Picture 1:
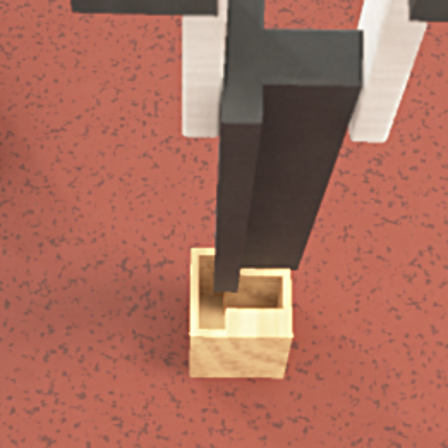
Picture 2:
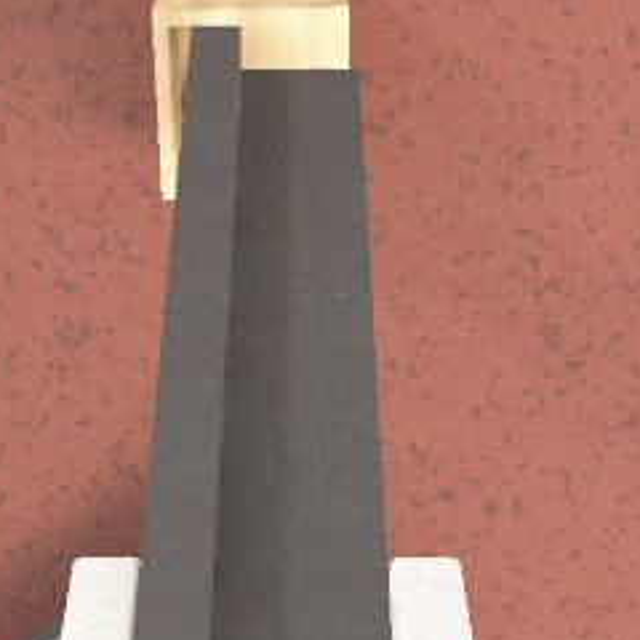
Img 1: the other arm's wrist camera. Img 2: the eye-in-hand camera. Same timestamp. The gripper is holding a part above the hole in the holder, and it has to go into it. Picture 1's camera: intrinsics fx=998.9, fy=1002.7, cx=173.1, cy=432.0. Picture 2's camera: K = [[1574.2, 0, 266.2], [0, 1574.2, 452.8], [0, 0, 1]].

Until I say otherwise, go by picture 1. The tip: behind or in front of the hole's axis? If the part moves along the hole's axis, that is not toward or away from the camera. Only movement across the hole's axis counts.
behind
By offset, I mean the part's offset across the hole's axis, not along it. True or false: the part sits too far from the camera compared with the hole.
True
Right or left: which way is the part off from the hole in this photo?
It's off to the right.
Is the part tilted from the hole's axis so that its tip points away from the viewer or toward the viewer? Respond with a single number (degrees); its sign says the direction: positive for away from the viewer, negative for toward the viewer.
16
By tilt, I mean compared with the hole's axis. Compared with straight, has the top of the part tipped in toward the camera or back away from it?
It has tipped 16 degrees in toward the camera.
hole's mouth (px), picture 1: [240, 291]
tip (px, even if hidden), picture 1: [256, 252]
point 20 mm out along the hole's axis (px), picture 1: [246, 240]
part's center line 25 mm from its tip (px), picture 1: [263, 213]
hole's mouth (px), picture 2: [252, 106]
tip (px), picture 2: [276, 97]
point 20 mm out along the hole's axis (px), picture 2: [250, 161]
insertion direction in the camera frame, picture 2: [0.00, -0.47, 0.88]
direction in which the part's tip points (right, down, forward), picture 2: [0.01, -0.69, 0.72]
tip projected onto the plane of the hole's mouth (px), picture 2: [275, 73]
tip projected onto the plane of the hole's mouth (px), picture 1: [252, 277]
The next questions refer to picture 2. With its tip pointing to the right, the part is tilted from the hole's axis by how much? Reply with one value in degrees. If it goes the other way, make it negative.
1
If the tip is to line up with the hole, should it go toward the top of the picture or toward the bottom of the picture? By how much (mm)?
3.7 mm down
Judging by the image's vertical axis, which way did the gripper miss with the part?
Up
